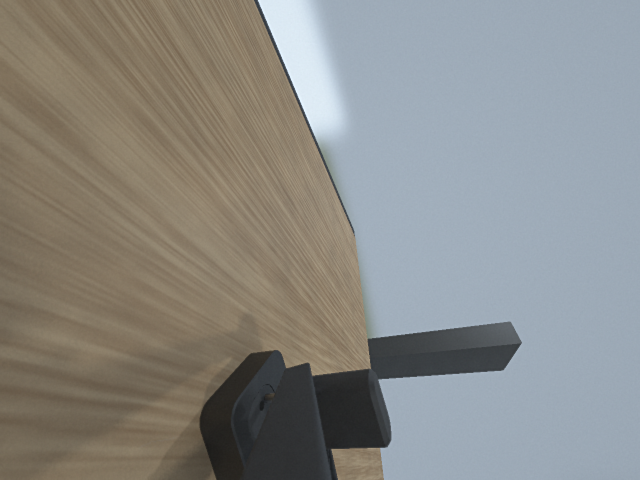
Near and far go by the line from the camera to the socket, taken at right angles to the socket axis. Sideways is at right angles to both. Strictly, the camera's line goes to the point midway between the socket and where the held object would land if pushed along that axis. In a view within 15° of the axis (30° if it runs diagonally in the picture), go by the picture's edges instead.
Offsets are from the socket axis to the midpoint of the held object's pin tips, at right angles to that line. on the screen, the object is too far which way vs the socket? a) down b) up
b
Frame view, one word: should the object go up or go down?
down
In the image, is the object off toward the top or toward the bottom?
Top
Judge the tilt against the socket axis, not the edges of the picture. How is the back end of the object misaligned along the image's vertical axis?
Tilted up
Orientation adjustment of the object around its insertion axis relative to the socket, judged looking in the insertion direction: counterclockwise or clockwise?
counterclockwise
